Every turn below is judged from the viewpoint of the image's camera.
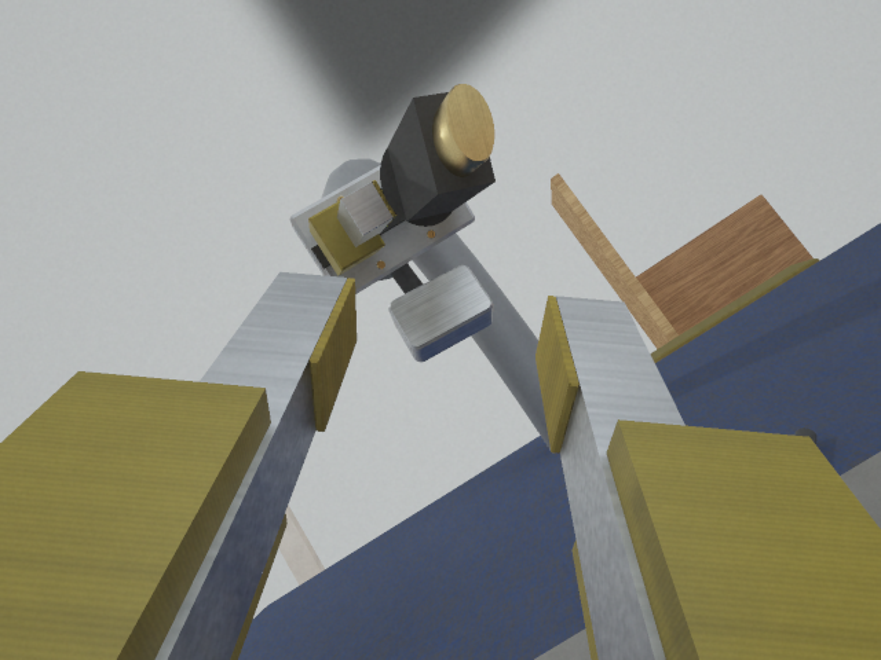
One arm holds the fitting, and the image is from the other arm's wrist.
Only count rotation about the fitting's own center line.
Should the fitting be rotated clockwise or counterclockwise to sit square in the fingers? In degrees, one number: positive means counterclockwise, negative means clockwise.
17

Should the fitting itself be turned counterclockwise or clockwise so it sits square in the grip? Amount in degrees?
17 deg counterclockwise
